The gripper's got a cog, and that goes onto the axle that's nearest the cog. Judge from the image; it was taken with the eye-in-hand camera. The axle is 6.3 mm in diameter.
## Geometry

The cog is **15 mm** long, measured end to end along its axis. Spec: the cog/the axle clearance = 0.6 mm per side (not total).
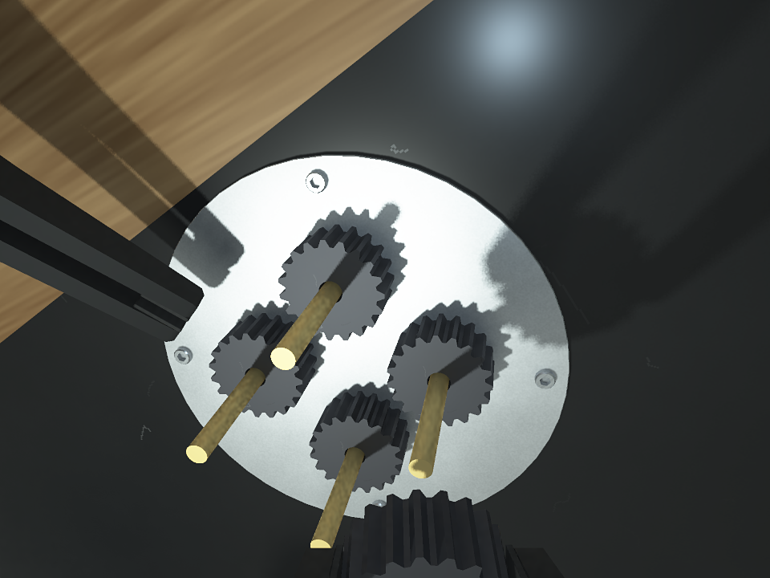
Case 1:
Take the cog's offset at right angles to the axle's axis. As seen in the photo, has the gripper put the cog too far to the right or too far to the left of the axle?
It has put it too far to the right.
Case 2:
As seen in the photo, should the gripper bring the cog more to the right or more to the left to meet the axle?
It should bring it more to the left.
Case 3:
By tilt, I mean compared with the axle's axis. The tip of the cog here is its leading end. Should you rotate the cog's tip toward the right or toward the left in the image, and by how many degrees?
Toward the right, 12°
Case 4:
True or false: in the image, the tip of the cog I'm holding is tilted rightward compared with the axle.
False
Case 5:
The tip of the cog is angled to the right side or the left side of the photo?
It is angled to the left side.
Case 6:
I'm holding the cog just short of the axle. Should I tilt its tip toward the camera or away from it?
Away from the camera.
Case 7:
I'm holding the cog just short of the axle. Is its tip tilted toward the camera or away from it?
Toward the camera.
